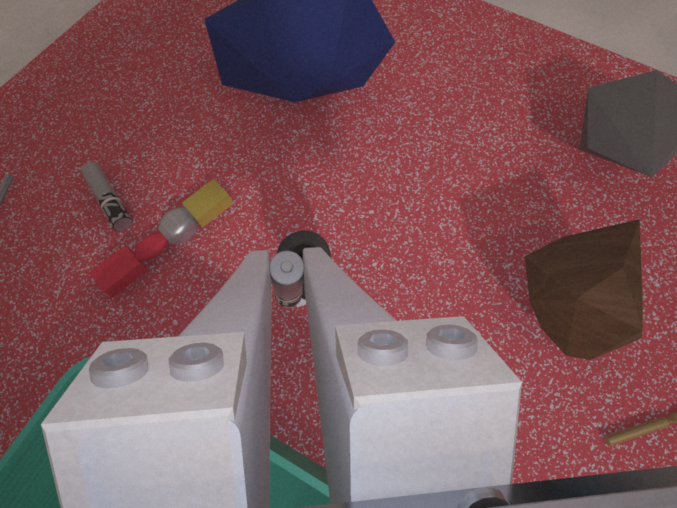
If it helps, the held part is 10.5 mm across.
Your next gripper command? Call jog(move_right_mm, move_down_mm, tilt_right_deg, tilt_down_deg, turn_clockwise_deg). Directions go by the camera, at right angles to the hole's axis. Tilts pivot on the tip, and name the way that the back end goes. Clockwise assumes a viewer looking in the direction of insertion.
jog(5.0, -16.5, -6, 1, 0)
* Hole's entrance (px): [303, 256]
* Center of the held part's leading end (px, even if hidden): [288, 294]
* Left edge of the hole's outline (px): [289, 256]
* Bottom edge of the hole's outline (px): [303, 269]
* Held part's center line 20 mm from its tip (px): [287, 283]
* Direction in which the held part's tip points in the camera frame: [-0.09, 0.26, 0.96]
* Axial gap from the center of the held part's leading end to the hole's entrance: 5.7 mm
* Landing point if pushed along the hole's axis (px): [290, 296]
